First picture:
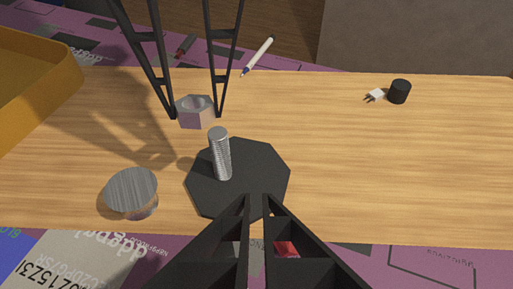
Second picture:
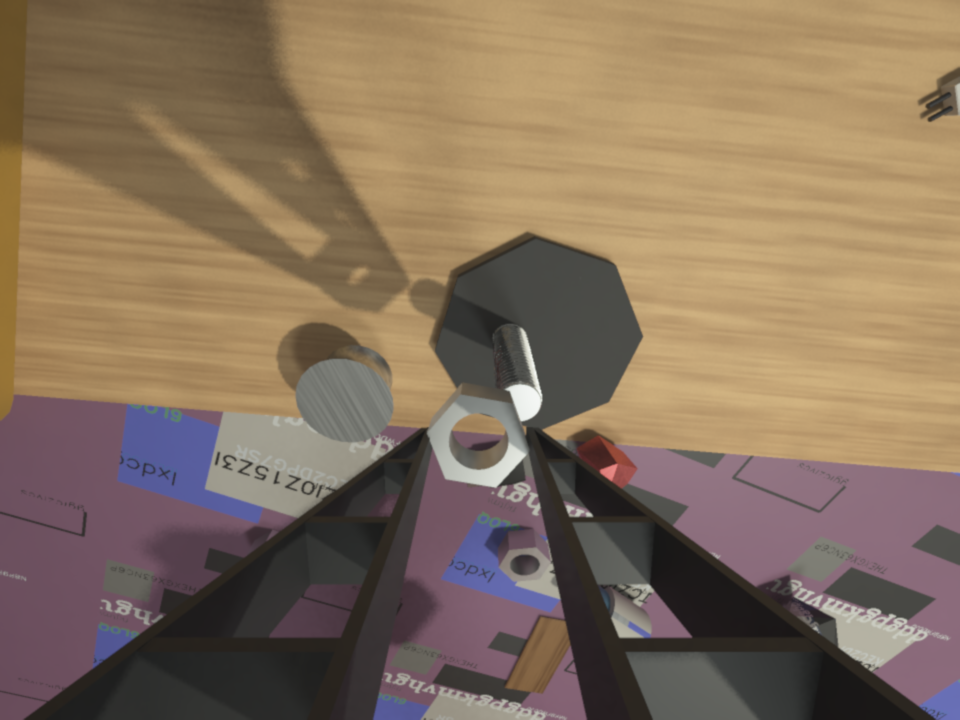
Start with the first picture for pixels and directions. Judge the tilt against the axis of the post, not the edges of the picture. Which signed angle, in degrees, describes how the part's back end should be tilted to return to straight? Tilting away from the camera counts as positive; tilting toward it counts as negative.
-14°

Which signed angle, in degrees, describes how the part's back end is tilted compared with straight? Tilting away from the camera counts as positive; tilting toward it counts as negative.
+14°

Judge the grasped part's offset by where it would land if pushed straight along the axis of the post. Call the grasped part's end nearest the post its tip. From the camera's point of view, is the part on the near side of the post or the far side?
The far side.

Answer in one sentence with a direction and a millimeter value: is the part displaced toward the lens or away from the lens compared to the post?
It is displaced 3.1 mm away from the lens.

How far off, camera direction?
3.1 mm too far from the camera.

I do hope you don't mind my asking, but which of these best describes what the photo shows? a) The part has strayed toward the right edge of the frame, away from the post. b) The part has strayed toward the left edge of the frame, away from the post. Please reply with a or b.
b

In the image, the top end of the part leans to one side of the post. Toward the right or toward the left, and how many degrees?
Toward the right, 2°

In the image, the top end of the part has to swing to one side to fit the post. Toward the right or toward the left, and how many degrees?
Toward the left, 2°
